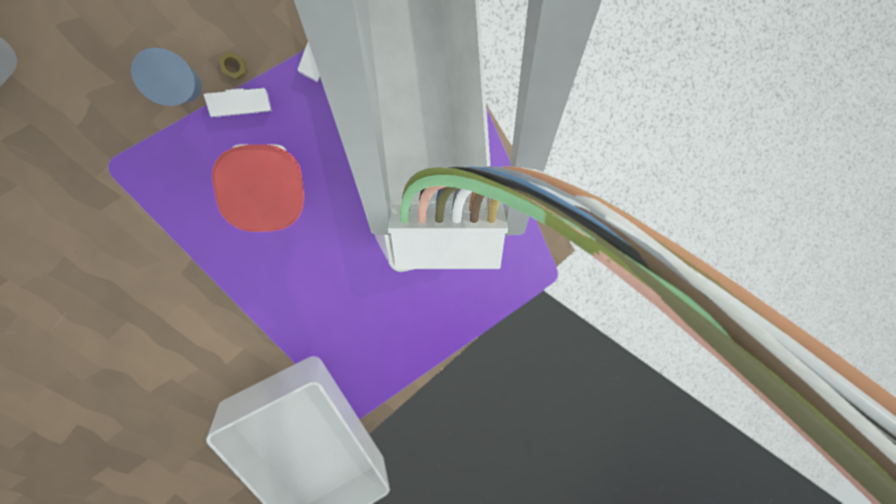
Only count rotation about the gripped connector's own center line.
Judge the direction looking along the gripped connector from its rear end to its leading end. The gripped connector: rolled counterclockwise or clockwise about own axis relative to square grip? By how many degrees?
0°
